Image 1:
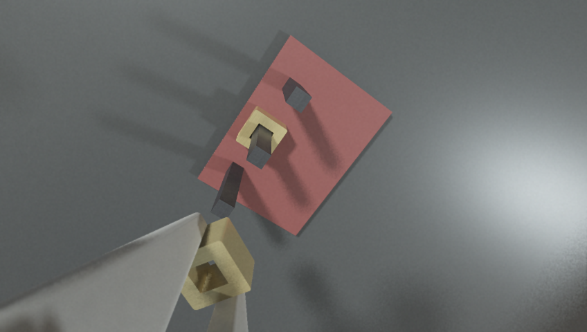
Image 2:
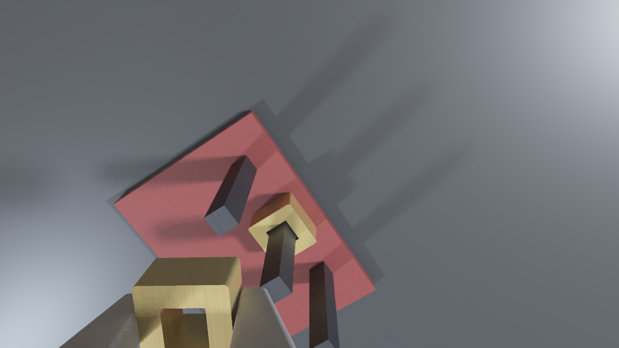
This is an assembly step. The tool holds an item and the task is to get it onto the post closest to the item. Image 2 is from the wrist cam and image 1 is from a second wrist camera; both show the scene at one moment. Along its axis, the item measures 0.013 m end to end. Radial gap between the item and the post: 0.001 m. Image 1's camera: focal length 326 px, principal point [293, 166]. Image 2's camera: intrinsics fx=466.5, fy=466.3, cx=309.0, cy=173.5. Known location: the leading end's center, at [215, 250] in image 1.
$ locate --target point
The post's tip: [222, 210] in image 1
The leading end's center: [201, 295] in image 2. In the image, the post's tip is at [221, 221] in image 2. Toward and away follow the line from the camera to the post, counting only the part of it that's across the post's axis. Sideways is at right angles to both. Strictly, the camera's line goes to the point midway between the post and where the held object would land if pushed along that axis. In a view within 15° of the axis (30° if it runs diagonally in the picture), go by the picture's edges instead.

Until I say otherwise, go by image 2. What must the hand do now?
Tilt the item's back end 3° right and 2° away from the camera, pivoting on its leading end. Twist it 31° counterclockwise, as seen from its back end. Shift the item 2 mm left and 3 mm towards the camera. Then slide it straight on.

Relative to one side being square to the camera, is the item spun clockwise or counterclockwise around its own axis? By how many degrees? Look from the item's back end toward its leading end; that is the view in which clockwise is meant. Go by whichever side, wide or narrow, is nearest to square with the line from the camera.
counterclockwise, 29°
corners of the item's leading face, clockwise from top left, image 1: [174, 237], [228, 215], [255, 262], [204, 281]
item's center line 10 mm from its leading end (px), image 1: [209, 269]
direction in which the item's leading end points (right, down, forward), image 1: [-0.02, -0.38, 0.93]
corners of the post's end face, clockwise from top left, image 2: [203, 217], [224, 205], [239, 224], [219, 236]
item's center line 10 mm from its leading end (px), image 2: [189, 319]
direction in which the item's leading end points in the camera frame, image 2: [0.03, -0.27, 0.96]
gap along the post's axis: 34 mm
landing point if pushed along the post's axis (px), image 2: [225, 231]
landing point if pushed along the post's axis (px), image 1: [228, 205]

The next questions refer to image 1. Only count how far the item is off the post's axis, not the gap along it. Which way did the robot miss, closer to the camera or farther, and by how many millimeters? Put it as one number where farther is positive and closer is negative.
-3 mm

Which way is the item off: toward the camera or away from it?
Toward the camera, 3 mm.

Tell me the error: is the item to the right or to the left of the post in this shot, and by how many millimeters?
To the right, 2 millimeters
